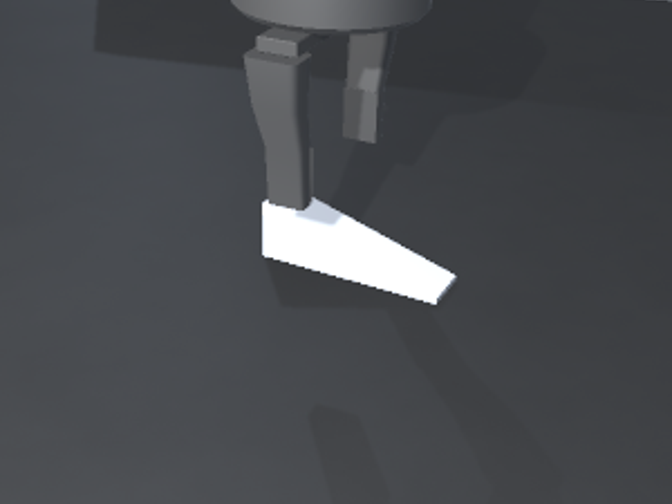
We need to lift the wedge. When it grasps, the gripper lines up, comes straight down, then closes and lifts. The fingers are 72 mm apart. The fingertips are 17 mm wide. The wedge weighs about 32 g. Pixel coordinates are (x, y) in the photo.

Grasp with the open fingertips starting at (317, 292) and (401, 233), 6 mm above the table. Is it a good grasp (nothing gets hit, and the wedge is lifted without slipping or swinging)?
Yes
